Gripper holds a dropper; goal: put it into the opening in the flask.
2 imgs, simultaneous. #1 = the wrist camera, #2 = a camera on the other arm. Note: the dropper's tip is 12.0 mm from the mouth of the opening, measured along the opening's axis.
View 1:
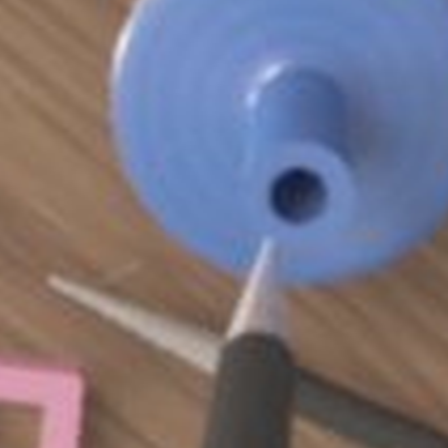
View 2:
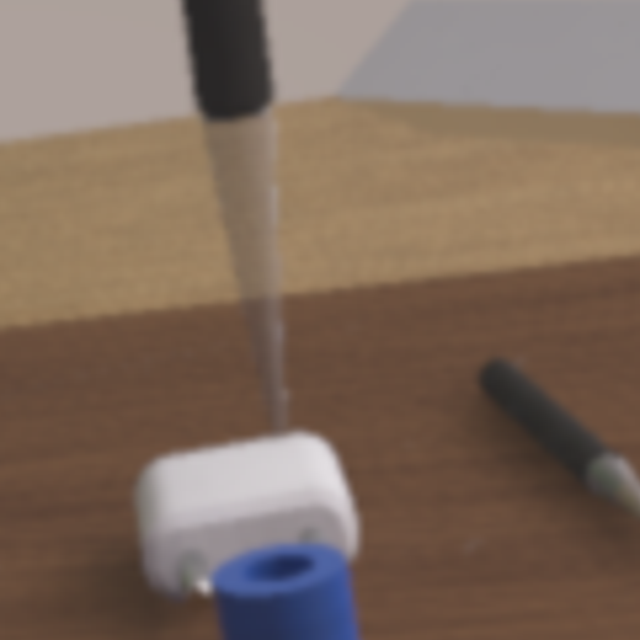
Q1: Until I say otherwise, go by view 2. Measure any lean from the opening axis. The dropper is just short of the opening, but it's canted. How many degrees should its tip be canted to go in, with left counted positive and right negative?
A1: -1.5°
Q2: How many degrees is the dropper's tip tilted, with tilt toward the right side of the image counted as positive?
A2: -1.5°
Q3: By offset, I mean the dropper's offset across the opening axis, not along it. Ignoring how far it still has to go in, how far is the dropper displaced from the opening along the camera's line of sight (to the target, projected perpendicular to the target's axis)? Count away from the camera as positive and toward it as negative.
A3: +2.3 mm
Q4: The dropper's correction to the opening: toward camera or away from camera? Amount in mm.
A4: Toward camera, 2.3 mm.
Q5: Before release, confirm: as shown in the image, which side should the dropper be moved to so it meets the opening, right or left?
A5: Left
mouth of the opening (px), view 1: (298,196)
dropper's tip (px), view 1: (271,243)
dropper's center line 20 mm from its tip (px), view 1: (262,314)
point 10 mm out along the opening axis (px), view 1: (297,227)
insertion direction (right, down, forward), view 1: [0.01, -0.31, 0.95]
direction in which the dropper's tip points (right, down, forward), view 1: [0.02, -0.29, 0.96]
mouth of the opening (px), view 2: (278,568)
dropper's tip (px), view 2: (279,439)
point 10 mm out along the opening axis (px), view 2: (262,470)
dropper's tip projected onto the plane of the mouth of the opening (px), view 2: (297,556)
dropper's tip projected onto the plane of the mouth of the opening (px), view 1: (273,205)
